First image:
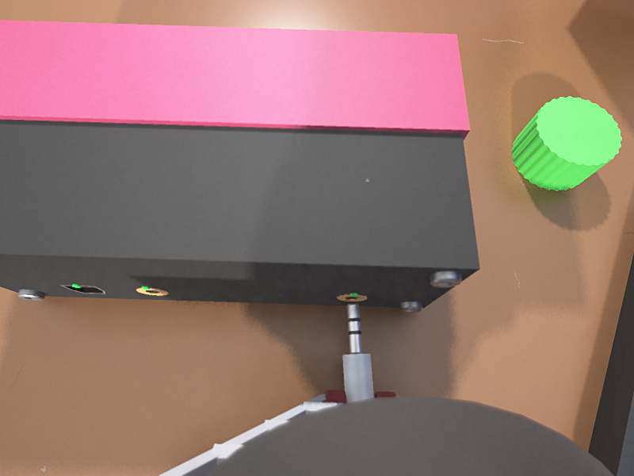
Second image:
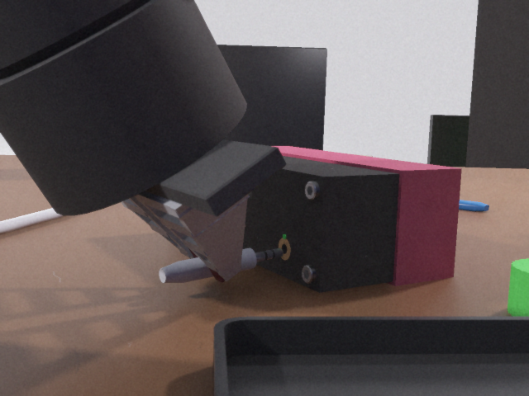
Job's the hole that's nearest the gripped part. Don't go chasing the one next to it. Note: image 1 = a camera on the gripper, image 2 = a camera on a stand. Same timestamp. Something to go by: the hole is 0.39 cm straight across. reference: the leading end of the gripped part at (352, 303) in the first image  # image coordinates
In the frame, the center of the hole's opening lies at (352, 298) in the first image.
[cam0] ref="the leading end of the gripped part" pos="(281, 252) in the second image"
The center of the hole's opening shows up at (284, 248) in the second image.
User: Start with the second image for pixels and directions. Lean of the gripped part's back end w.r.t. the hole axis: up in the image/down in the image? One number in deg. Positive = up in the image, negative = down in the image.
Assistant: -4

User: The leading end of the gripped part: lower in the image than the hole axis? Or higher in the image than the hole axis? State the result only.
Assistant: lower

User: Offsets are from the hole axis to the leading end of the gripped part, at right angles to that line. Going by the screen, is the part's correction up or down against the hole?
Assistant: The correction is up on the screen.

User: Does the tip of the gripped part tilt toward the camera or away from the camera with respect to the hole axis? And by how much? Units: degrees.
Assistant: away, 3°

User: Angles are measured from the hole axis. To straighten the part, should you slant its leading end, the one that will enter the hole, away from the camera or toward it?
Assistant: toward
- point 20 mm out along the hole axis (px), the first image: (352, 371)
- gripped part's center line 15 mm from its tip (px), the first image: (356, 358)
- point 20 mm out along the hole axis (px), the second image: (238, 253)
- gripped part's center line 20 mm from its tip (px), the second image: (237, 261)
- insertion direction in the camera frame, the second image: [0.86, -0.05, 0.51]
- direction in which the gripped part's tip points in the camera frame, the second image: [0.82, -0.11, 0.56]
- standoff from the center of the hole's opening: 1.4 mm
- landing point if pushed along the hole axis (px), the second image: (284, 252)
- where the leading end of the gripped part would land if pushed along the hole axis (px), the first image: (352, 299)
